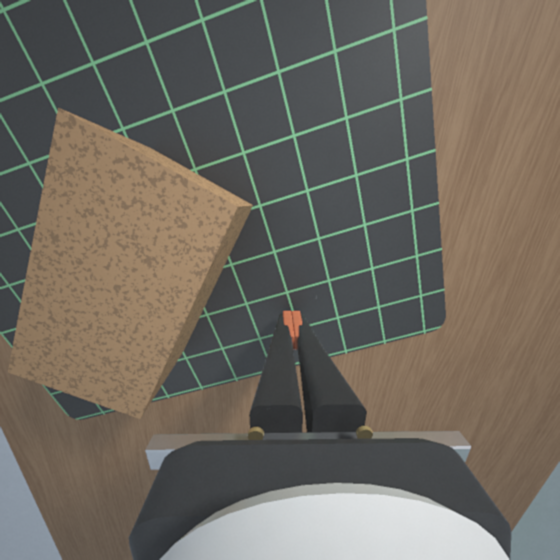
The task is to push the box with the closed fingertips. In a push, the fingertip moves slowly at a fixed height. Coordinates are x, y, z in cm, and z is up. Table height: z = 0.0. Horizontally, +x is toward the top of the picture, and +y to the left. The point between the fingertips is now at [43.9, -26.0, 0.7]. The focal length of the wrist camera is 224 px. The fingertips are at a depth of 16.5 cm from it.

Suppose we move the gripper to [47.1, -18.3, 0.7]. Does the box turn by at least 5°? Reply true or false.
false

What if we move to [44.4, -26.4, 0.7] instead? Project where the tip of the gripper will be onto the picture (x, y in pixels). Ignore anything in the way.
[296, 311]

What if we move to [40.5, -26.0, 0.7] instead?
[290, 356]
